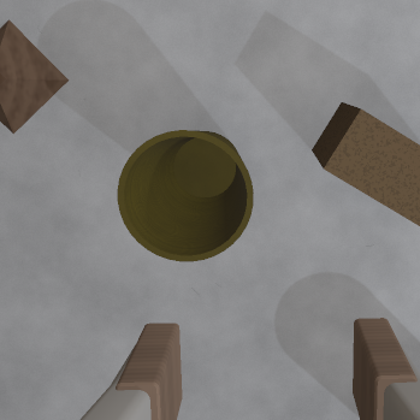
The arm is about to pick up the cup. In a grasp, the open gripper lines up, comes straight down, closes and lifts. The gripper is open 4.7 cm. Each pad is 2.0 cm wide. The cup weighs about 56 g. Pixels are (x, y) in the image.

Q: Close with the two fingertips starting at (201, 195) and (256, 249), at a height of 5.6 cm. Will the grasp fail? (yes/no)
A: no
